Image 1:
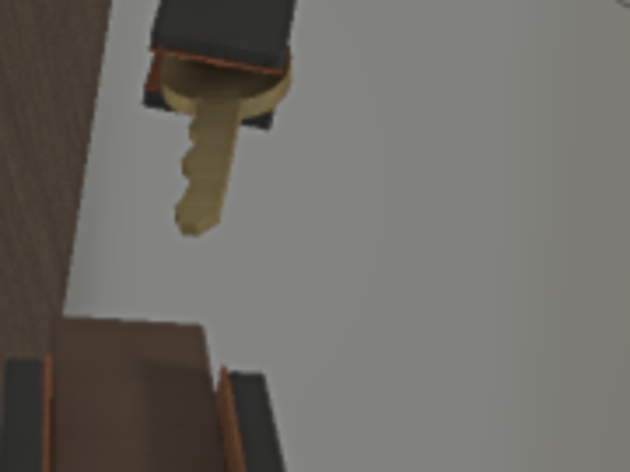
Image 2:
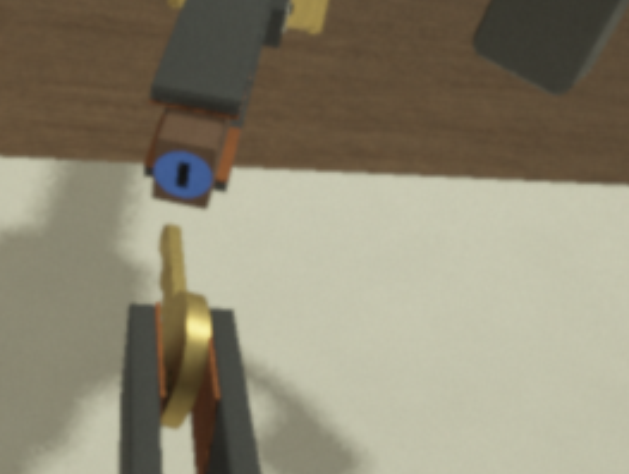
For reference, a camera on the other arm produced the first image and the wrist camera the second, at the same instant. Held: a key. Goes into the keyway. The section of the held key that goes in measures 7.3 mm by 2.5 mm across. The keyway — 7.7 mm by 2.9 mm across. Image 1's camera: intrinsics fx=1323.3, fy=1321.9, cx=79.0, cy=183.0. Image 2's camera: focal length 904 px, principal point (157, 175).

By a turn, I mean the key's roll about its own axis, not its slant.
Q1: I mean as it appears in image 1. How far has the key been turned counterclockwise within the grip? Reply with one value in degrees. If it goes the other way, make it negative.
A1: 12.4
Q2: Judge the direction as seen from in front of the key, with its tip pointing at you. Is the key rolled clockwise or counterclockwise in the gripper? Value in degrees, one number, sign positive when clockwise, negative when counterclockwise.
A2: -12.4
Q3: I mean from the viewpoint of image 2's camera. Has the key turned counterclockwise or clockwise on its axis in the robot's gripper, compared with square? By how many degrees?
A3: 12.4° clockwise
